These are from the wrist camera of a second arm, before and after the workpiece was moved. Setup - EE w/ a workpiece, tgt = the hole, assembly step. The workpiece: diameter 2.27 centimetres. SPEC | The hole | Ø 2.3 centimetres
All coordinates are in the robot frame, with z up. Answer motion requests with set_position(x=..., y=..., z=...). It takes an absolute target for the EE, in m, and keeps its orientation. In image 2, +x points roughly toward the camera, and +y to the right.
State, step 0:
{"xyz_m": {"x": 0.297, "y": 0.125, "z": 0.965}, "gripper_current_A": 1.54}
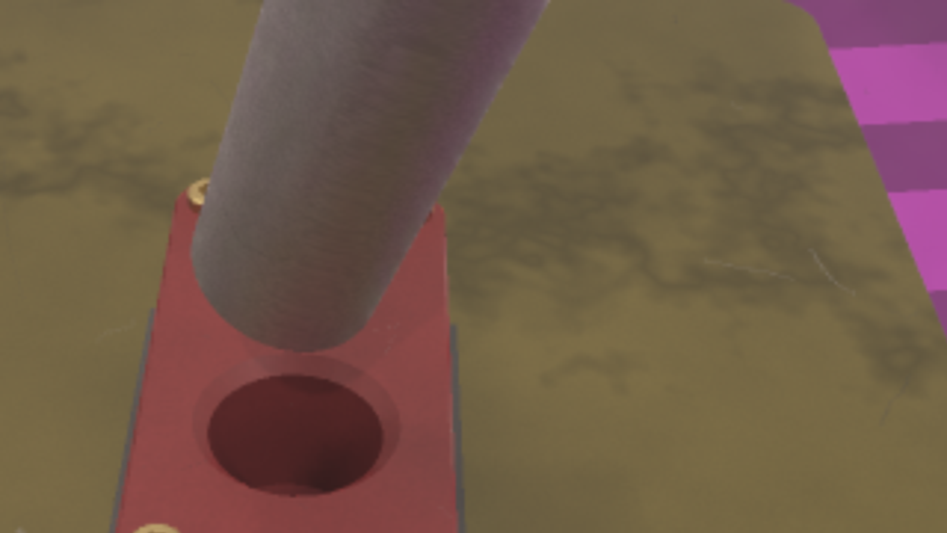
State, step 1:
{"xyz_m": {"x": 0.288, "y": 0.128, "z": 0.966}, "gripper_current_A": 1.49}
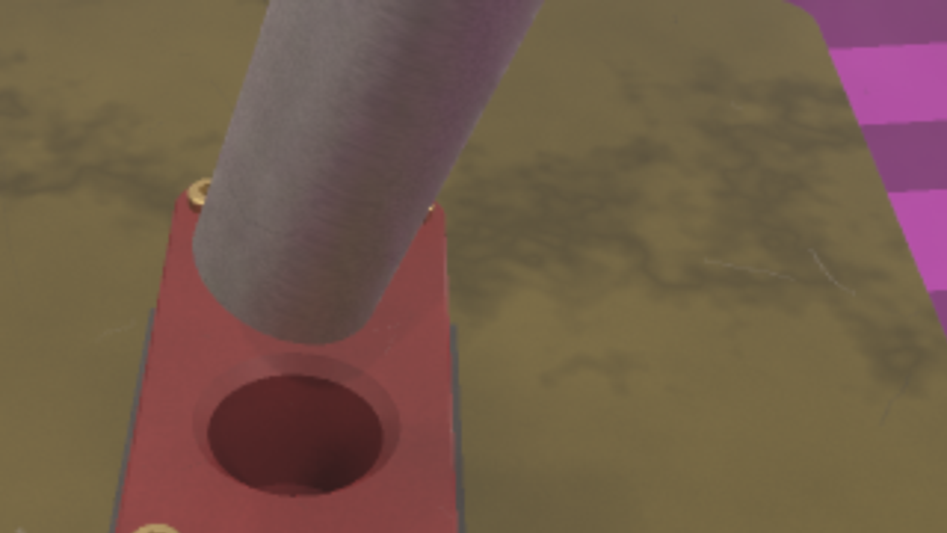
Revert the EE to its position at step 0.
set_position(x=0.297, y=0.125, z=0.965)
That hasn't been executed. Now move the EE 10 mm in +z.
set_position(x=0.288, y=0.128, z=0.976)
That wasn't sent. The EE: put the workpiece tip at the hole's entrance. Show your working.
Now at {"x": 0.288, "y": 0.128, "z": 0.966}
Move by {"x": 0.003, "y": 0.002, "z": -0.020}
x: 0.288 + 0.003 = 0.291
y: 0.128 + 0.002 = 0.130
z: 0.966 - 0.020 = 0.946
So: set_position(x=0.291, y=0.130, z=0.946)
